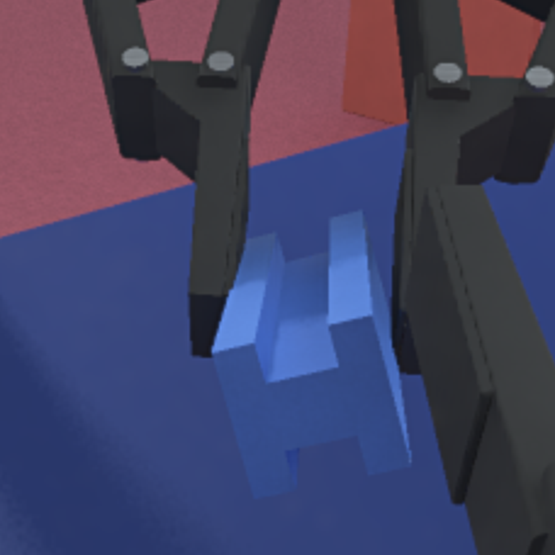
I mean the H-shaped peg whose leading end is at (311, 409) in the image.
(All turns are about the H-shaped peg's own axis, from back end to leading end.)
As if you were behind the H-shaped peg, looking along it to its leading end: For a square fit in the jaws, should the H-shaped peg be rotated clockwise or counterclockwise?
counterclockwise
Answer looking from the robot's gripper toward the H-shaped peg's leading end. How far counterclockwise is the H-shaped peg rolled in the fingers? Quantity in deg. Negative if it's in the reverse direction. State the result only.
-19
